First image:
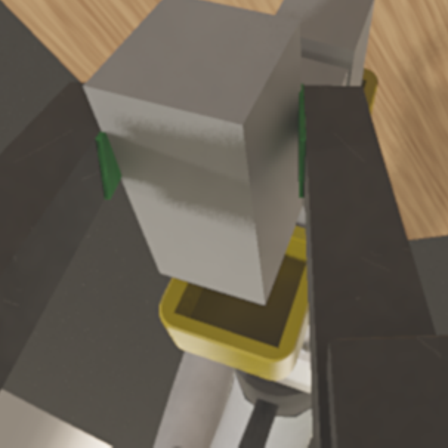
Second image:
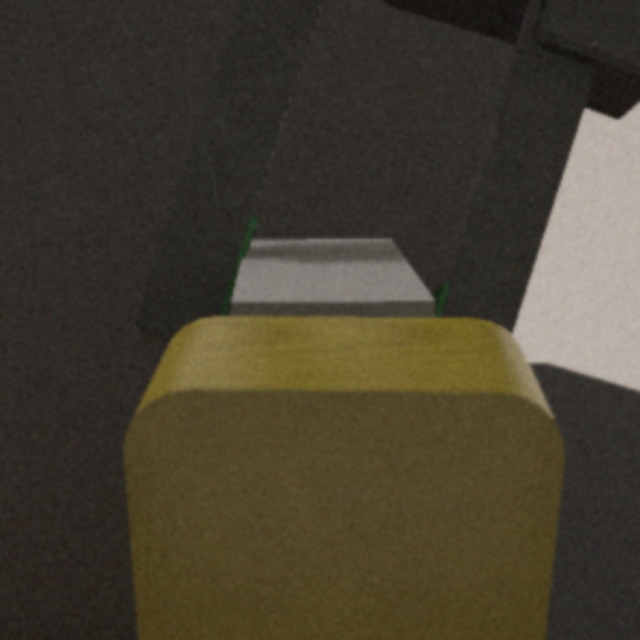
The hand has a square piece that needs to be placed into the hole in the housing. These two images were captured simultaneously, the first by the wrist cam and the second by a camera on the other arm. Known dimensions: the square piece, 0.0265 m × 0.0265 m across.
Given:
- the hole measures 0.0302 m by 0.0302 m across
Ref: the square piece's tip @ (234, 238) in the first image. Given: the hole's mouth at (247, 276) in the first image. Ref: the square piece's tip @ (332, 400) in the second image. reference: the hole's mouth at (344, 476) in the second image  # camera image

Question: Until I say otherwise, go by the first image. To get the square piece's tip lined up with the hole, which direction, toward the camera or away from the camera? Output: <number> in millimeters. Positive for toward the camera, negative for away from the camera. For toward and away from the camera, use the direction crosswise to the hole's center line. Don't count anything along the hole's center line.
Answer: +1.0
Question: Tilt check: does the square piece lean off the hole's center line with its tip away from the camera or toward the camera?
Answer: Toward
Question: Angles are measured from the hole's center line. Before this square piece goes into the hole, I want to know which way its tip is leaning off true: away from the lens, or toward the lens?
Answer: Toward the lens
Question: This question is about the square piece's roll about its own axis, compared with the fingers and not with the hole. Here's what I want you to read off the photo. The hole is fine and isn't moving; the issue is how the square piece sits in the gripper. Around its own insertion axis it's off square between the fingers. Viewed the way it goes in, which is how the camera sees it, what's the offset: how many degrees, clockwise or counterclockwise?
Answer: 18.9 degrees clockwise
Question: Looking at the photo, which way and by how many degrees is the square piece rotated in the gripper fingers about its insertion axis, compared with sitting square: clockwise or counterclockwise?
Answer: clockwise, 18.9°
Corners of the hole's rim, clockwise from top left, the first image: (220, 214), (313, 243), (278, 348), (173, 313)
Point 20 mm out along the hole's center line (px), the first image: (242, 248)
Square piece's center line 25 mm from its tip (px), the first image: (224, 180)
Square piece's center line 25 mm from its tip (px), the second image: (325, 357)
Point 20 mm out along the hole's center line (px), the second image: (345, 412)
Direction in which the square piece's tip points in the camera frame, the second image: [0.01, 0.36, -0.93]
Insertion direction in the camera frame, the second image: [-0.04, 0.44, -0.90]
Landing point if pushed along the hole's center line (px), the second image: (329, 476)
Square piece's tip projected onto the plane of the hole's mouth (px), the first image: (241, 274)
